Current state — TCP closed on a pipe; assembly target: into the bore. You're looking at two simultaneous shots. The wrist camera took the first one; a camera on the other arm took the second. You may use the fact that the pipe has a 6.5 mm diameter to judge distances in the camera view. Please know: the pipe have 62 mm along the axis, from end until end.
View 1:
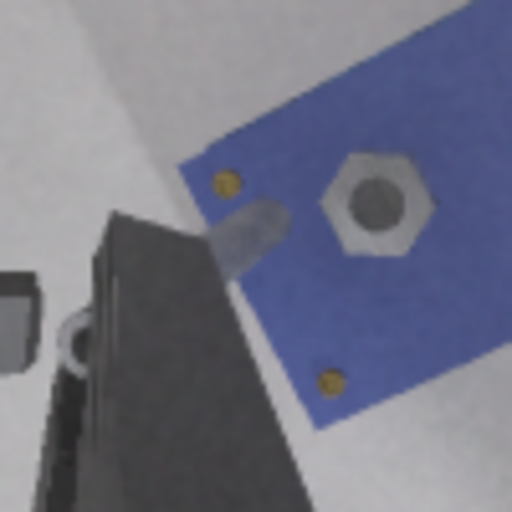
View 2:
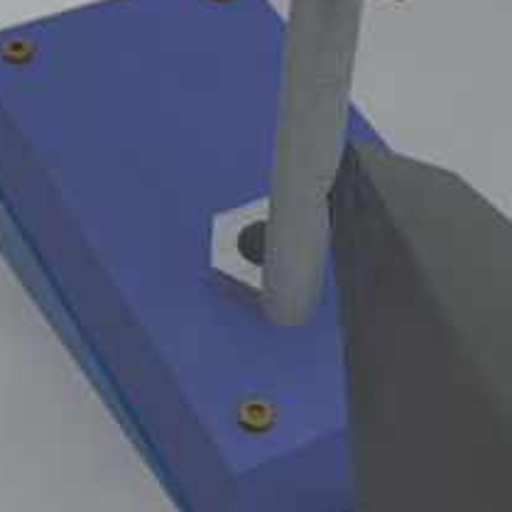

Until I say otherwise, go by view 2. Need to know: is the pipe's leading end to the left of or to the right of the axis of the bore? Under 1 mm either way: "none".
right

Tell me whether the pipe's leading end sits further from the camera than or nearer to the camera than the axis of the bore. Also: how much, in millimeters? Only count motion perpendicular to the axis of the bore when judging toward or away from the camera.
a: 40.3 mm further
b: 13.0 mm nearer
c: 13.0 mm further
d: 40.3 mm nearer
b

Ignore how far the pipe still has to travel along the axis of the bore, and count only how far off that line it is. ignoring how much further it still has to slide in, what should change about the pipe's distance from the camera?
make it farther

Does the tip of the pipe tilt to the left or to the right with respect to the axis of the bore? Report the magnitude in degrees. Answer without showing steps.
0.0 degrees
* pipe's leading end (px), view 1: (266, 221)
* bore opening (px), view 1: (377, 205)
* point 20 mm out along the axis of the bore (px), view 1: (348, 234)
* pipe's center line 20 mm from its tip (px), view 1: (223, 252)
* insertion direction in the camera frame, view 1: [0.32, -0.11, 0.94]
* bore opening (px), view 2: (267, 243)
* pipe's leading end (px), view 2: (288, 302)
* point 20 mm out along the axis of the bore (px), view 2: (280, 123)
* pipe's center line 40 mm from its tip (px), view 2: (323, 23)
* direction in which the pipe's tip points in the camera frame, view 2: [-0.10, 0.65, 0.75]
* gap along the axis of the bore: 5.8 mm
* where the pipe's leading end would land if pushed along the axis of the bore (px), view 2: (284, 334)
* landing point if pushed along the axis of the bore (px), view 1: (277, 214)

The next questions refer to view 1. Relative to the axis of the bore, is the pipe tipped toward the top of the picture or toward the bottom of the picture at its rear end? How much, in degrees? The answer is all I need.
0.0 degrees
